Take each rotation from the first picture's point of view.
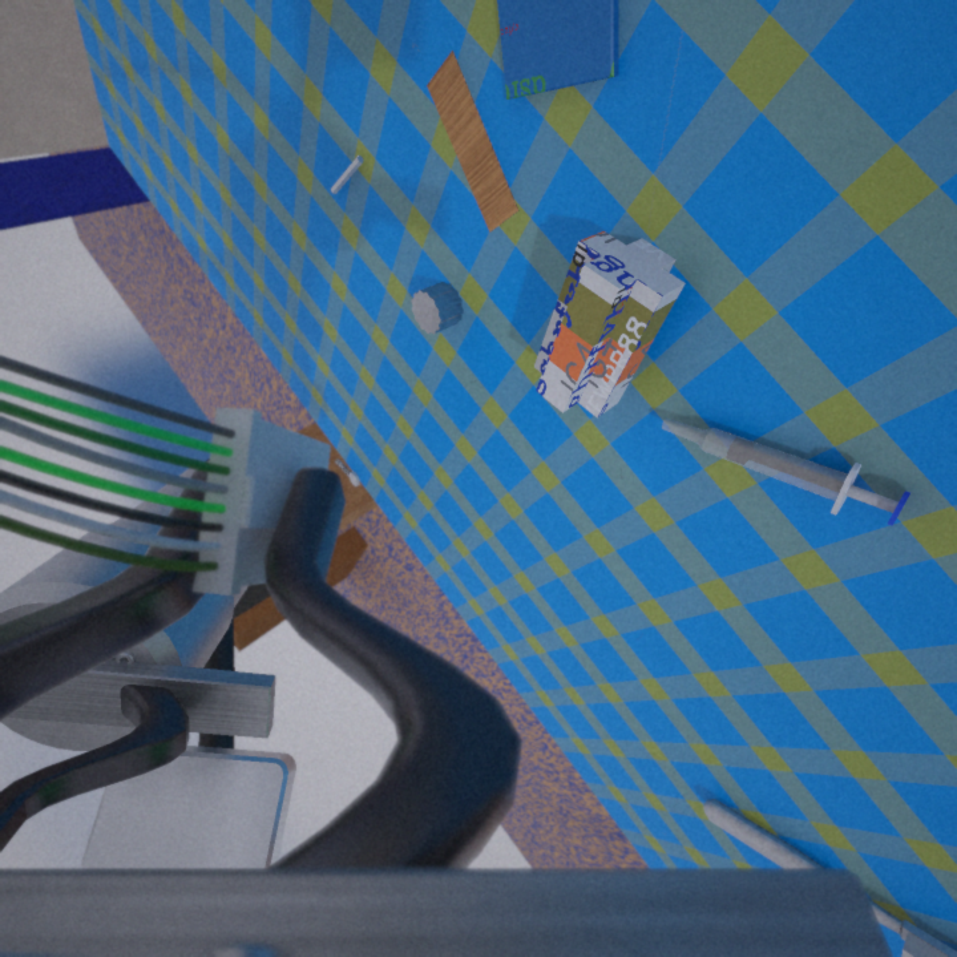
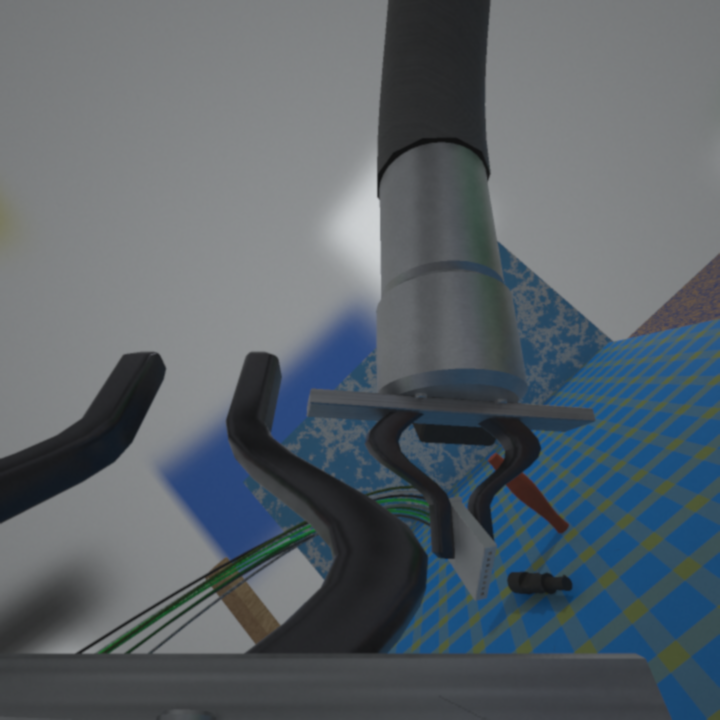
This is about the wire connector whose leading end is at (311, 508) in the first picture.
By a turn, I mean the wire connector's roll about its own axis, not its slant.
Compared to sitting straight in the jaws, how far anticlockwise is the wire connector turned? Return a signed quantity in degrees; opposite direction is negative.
-5
